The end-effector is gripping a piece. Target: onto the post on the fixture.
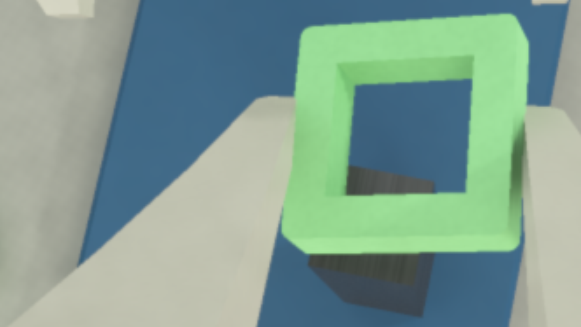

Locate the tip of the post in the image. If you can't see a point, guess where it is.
[371, 223]

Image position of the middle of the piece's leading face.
[415, 146]

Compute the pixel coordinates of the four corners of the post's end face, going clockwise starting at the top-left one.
[329, 161], [434, 181], [413, 286], [307, 265]

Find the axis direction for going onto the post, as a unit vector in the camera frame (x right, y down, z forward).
[0.02, 0.15, 0.99]

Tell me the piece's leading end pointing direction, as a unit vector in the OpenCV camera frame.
[0.28, 0.32, 0.91]

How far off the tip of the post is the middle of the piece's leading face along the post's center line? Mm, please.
Hard to tell when looking along the axis: about 1 to 16 mm. A side view would settle it.

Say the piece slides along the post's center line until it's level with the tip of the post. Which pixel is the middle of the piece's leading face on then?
[418, 165]

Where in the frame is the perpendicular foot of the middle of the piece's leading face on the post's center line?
[364, 208]

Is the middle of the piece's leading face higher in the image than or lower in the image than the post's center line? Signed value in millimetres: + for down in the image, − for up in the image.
-5.6

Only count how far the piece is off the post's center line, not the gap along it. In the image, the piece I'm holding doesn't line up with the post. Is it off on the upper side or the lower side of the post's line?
upper

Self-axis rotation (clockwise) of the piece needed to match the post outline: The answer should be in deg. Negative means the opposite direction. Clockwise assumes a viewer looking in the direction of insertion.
9

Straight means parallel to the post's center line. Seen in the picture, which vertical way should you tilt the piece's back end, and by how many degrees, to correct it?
Down, 10°

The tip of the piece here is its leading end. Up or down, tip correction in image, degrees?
Up 10°

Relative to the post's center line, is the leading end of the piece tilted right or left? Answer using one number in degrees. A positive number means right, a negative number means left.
15

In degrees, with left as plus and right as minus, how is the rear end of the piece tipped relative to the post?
+15°

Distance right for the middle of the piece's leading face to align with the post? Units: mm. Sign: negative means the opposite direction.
-4.5

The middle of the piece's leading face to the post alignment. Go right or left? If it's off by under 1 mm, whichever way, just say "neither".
Left
